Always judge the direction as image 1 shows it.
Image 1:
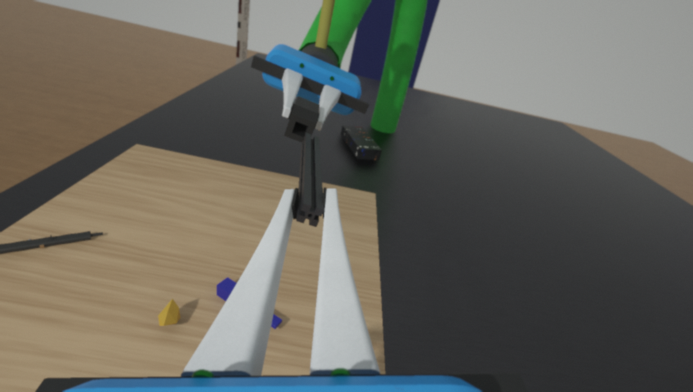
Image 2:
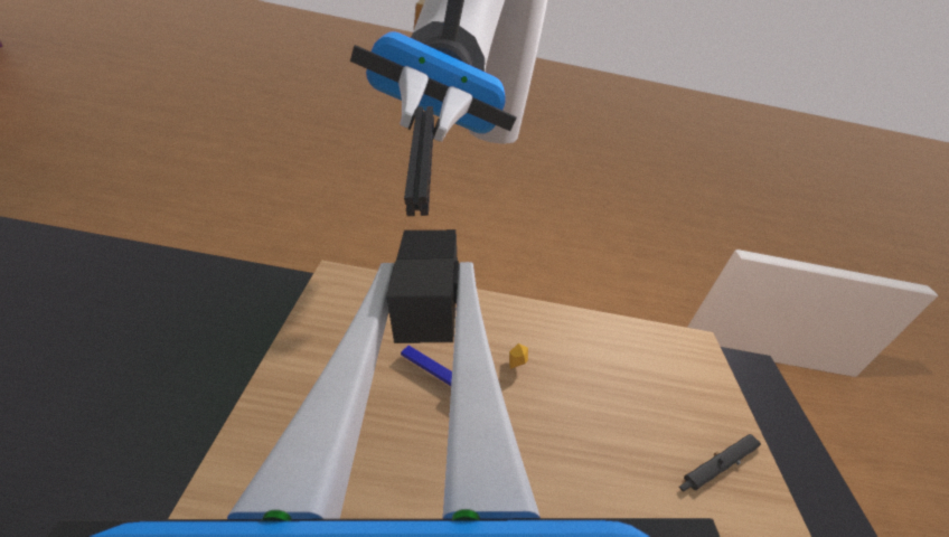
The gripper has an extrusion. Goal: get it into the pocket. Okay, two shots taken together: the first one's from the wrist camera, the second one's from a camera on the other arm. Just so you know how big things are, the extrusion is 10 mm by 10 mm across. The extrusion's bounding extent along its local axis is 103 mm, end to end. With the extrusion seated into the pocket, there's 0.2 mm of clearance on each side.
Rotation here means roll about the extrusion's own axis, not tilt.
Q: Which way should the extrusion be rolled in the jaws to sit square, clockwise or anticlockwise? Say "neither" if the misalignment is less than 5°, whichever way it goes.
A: anticlockwise
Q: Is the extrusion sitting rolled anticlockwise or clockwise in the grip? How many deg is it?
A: clockwise, 24.7°
